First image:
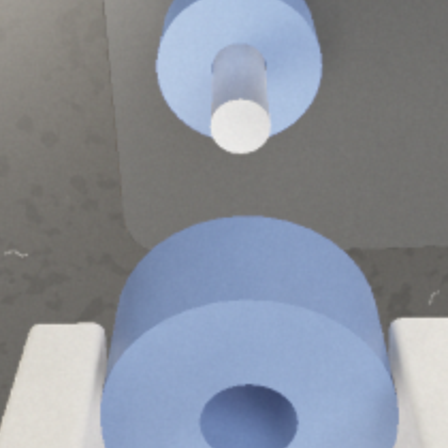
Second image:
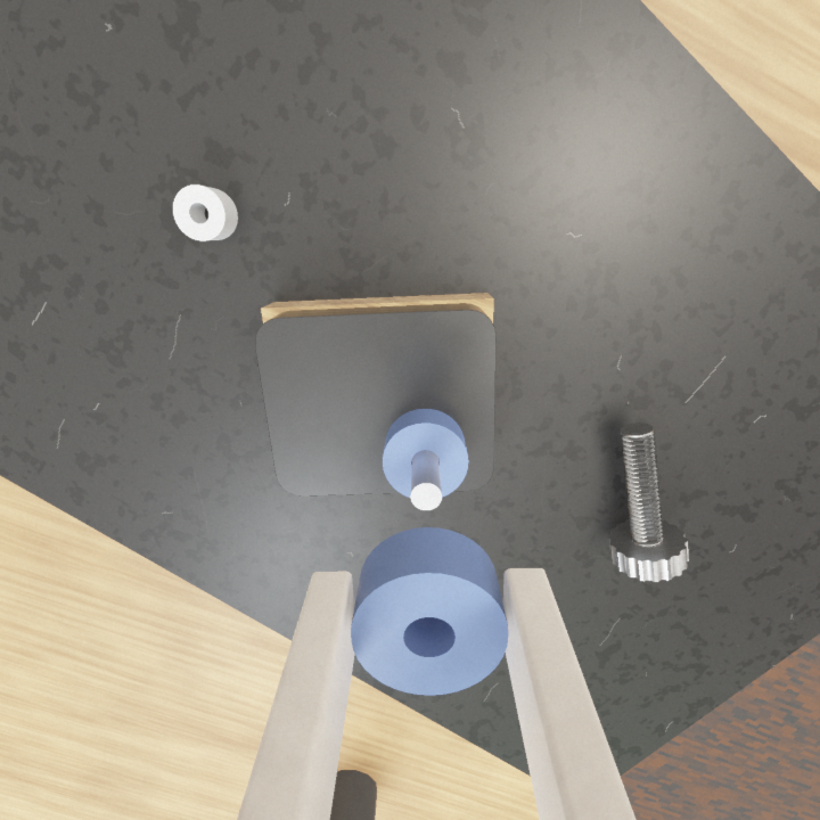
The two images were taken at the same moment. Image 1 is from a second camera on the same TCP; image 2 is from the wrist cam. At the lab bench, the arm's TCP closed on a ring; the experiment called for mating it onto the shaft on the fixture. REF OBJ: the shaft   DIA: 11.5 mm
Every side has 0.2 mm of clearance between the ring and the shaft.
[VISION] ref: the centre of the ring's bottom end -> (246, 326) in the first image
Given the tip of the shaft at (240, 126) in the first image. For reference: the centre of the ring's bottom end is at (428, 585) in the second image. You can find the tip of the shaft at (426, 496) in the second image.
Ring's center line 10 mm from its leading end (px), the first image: (247, 378)
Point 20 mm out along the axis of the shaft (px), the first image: (241, 180)
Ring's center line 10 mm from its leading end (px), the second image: (428, 613)
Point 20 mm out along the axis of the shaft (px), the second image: (427, 528)
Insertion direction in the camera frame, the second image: [0.02, -0.35, 0.94]
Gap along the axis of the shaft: 52.5 mm
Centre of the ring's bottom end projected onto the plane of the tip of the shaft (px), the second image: (425, 487)
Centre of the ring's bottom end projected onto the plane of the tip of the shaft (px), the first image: (241, 145)

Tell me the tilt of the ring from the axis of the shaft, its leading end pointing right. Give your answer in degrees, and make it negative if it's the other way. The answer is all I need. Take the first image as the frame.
0

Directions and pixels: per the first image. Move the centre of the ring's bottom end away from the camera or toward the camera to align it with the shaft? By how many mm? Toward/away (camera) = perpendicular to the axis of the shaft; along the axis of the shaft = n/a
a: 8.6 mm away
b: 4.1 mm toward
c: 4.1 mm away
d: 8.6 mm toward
b

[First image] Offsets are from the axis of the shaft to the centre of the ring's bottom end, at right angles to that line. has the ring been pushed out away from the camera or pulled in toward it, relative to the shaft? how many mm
pushed out away from the camera, 4.1 mm

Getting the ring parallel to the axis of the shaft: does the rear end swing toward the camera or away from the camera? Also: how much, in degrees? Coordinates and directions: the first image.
0°

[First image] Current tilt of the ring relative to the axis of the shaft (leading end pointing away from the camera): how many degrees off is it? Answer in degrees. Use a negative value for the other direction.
0

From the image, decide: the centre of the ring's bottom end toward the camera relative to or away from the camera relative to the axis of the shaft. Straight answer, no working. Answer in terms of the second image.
Toward

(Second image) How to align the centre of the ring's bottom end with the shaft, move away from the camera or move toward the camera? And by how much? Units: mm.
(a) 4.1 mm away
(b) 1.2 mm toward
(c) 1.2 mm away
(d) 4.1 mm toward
a

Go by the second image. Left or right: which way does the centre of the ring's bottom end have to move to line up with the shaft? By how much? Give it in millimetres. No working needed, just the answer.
0.2 mm right
